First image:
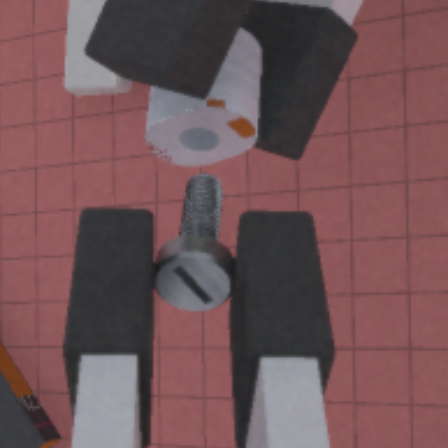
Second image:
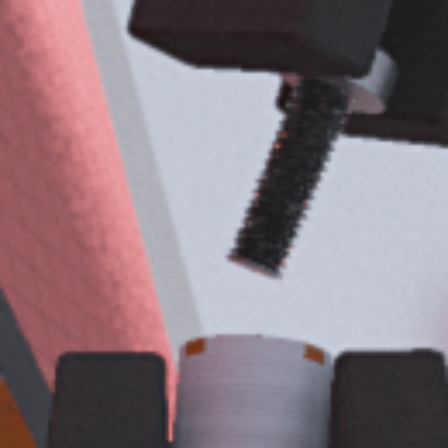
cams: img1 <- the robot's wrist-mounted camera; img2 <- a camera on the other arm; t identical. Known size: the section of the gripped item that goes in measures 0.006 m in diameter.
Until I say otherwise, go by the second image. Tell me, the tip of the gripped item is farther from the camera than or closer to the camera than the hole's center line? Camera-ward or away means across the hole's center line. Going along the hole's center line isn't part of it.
closer
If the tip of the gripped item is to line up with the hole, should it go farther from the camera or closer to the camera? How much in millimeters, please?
1.2 mm farther
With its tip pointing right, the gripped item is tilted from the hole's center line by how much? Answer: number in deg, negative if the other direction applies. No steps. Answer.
-18
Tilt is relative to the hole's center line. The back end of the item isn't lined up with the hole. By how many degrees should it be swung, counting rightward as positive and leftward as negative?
-18°
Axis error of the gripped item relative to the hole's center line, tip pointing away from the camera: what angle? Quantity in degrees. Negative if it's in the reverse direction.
+15
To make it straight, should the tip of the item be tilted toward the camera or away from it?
The tip should be tilted 15° toward the camera.
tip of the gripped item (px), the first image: [204, 187]
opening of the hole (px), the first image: [199, 139]
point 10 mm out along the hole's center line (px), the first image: [194, 194]
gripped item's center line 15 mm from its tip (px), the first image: [197, 251]
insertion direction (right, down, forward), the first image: [0.09, -0.93, 0.36]
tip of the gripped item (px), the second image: [253, 269]
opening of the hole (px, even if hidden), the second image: [254, 363]
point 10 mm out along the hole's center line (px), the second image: [262, 262]
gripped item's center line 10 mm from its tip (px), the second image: [293, 169]
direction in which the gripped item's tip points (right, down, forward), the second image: [-0.37, 0.92, 0.12]
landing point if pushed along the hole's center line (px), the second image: [246, 359]
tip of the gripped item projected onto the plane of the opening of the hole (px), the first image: [208, 139]
